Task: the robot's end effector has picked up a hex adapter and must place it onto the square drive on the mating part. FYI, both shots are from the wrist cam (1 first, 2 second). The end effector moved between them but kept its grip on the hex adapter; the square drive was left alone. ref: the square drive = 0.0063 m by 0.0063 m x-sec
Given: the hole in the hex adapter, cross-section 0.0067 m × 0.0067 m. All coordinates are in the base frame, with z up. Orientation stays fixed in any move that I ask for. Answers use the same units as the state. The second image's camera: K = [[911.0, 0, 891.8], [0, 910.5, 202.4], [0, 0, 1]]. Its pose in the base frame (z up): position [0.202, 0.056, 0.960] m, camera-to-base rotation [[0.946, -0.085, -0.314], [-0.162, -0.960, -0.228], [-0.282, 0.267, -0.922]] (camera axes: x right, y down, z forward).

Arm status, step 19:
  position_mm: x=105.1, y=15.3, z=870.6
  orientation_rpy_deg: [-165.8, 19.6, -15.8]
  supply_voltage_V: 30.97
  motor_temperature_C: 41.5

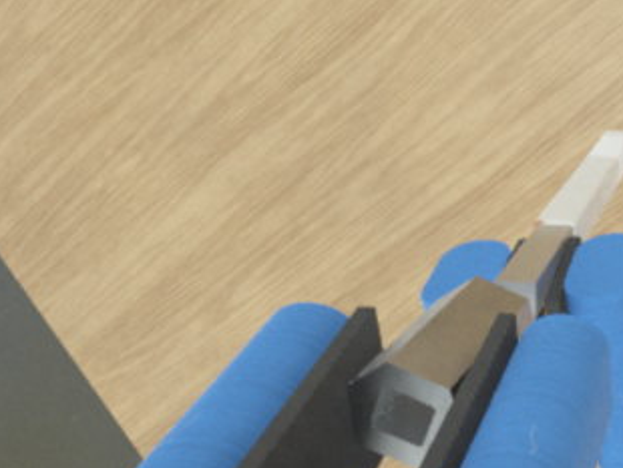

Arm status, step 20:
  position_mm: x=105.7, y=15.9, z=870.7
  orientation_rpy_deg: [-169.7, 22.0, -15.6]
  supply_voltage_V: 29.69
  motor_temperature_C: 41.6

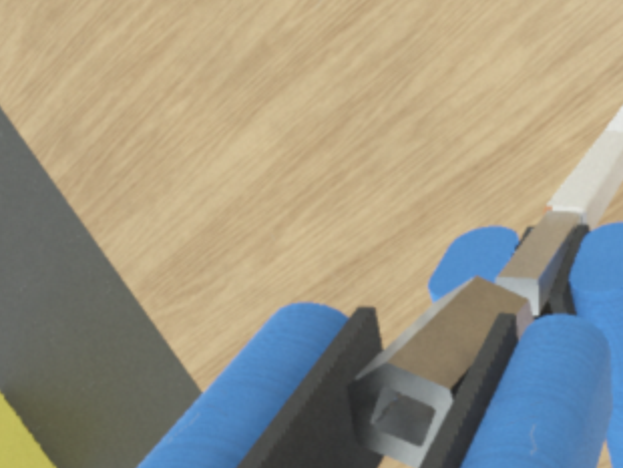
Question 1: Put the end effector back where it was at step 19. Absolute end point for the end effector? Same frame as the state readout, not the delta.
x=105.1, y=15.3, z=870.6
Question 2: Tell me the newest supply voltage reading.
29.69 V
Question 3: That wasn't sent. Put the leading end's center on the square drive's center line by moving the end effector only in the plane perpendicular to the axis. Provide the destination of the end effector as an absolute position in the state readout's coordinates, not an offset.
x=105.9, y=14.7, z=870.5
